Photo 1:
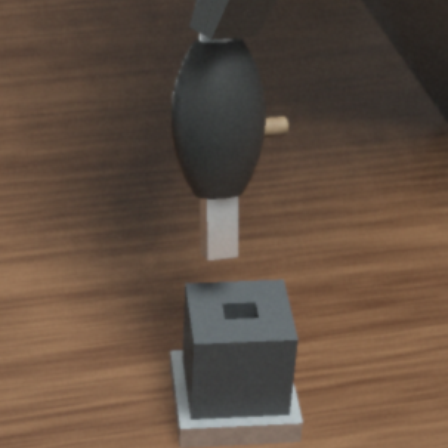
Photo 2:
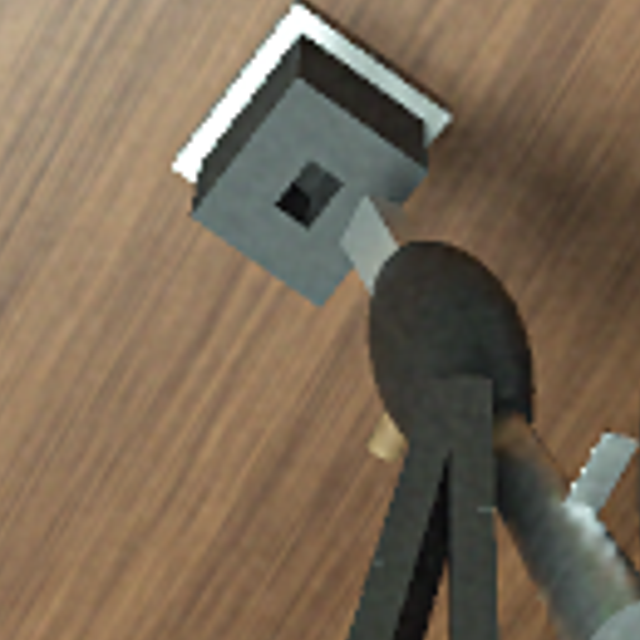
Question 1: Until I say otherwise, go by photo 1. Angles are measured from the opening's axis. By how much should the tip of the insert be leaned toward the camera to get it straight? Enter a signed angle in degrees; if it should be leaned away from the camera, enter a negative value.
-20°
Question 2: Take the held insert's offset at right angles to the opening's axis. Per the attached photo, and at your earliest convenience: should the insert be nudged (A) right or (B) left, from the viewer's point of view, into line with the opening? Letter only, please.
A
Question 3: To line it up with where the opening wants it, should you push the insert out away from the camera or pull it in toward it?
Pull in
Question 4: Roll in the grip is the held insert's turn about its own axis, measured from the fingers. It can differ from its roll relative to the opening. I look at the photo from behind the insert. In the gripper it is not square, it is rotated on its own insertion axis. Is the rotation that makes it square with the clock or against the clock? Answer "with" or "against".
against
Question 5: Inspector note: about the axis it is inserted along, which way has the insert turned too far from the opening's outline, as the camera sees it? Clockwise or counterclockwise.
counterclockwise
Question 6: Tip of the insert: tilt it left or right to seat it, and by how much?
Left by 4°
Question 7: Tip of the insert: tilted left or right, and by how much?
Right by 4°
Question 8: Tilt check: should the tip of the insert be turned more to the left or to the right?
left
